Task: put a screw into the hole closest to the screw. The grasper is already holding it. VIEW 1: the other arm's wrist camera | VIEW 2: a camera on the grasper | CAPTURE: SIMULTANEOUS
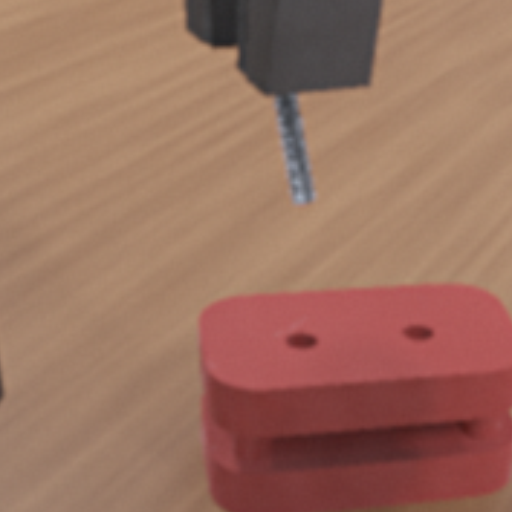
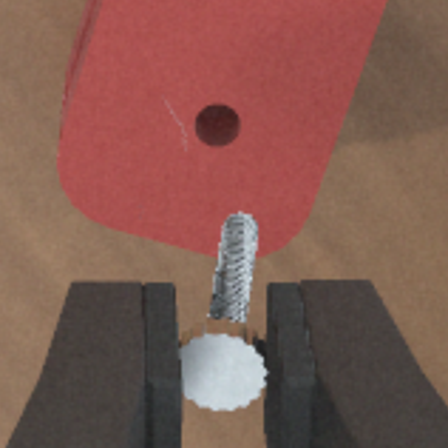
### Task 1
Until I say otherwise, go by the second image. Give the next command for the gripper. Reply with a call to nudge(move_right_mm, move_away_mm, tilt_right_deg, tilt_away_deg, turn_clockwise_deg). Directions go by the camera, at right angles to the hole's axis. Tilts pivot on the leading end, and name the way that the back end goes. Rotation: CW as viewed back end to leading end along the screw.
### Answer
nudge(-1.4, -0.7, 7, -8, 0)
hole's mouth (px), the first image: (301, 340)
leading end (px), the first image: (304, 200)
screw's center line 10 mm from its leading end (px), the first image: (289, 121)
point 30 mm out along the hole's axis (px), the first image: (304, 121)
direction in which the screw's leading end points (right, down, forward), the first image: [0.11, 0.87, 0.48]
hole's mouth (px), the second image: (217, 125)
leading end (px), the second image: (240, 226)
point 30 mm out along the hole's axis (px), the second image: (226, 269)
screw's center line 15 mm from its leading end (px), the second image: (225, 331)
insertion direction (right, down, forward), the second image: [0.03, -0.42, 0.91]
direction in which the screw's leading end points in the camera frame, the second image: [0.14, -0.54, 0.83]
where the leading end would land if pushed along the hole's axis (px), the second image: (233, 132)
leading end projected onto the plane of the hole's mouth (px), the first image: (302, 347)
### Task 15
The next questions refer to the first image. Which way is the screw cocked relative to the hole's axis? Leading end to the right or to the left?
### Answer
right
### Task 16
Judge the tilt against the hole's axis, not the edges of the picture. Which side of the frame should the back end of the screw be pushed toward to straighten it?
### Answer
Right
